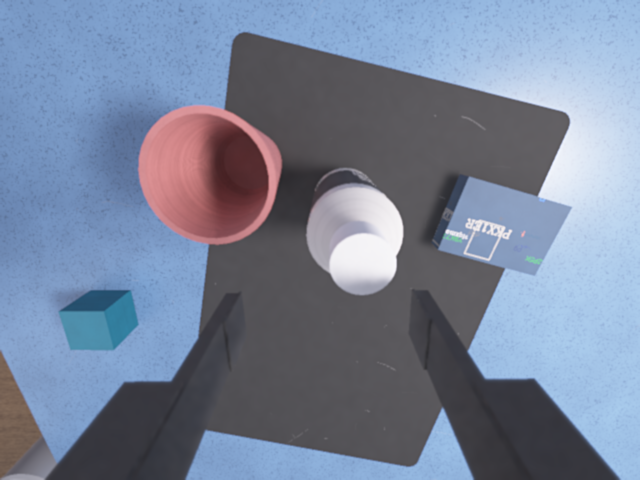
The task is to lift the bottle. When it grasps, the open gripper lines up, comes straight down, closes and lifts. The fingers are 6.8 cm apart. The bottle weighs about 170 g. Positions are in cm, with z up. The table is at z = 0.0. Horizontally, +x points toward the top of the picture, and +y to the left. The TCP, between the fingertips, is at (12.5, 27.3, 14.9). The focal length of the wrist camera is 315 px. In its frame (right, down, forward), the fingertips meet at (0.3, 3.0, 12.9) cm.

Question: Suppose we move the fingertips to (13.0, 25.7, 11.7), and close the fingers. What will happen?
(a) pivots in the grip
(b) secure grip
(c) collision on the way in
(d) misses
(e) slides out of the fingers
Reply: b

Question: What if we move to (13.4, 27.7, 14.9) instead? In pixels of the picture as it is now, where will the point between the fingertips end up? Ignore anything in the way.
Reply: (319, 293)

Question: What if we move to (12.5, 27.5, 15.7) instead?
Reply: (323, 323)
